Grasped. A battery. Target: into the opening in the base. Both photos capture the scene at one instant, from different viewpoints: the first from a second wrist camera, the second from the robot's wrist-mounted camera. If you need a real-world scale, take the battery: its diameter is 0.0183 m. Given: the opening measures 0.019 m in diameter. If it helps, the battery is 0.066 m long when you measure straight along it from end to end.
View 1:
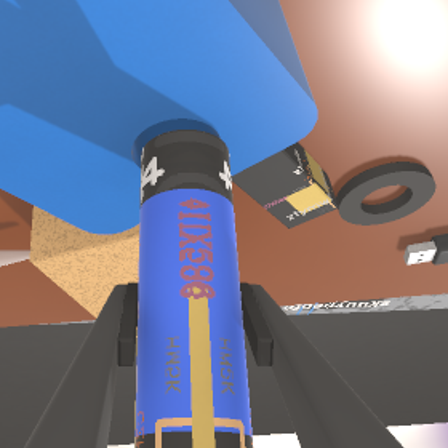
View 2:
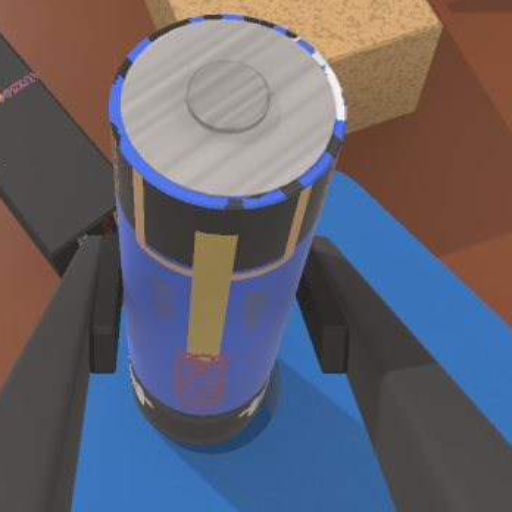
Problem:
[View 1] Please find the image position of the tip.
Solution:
(184, 154)
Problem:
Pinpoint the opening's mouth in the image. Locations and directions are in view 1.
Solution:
(176, 150)
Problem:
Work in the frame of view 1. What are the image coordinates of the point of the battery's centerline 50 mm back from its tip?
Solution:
(192, 410)
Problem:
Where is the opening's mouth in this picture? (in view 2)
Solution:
(210, 379)
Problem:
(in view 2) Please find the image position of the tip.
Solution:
(198, 375)
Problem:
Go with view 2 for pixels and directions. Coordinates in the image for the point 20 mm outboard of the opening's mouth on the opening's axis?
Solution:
(204, 339)
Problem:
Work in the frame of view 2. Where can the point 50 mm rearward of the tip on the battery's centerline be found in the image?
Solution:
(217, 196)
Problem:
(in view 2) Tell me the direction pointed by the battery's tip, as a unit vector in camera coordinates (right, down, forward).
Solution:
[0.00, 0.59, 0.81]
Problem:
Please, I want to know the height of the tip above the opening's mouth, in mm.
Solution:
1.1 mm
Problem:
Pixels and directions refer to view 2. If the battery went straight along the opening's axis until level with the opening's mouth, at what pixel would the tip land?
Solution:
(198, 377)
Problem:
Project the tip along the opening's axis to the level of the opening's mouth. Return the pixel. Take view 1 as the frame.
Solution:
(184, 150)
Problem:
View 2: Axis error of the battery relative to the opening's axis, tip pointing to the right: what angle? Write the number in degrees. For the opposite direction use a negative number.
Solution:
-4.6
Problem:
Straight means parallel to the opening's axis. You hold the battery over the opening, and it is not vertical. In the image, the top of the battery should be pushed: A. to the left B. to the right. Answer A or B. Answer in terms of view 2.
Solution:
A
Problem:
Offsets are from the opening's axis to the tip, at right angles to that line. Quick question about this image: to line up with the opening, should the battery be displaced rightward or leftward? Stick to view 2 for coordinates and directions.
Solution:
It should be displaced rightward.
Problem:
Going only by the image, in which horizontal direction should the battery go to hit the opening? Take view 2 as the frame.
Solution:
Rightward
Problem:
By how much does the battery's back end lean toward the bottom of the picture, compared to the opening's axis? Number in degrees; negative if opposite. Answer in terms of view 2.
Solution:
-4.7
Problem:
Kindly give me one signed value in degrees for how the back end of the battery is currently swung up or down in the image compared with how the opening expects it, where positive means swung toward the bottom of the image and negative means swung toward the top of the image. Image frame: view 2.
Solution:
-4.7°
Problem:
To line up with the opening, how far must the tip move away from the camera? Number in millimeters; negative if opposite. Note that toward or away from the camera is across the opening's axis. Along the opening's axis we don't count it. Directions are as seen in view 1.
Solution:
-0.5
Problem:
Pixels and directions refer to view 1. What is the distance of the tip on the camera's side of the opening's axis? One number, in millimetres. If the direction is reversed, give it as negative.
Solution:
-0.5
